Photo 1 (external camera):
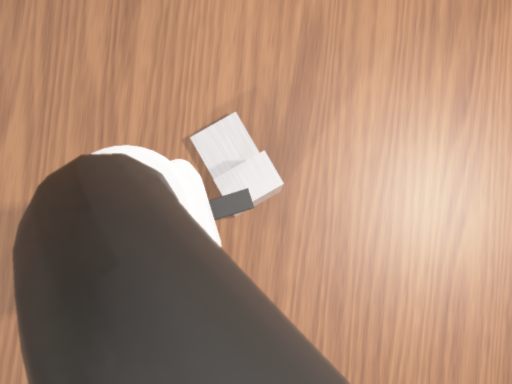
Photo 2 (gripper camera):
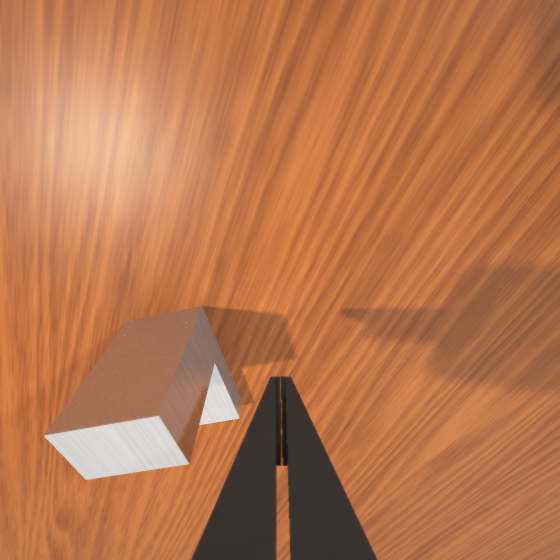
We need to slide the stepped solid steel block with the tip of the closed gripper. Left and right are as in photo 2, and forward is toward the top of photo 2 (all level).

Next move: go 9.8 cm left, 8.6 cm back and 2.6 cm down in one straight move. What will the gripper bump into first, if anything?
The stepped solid steel block
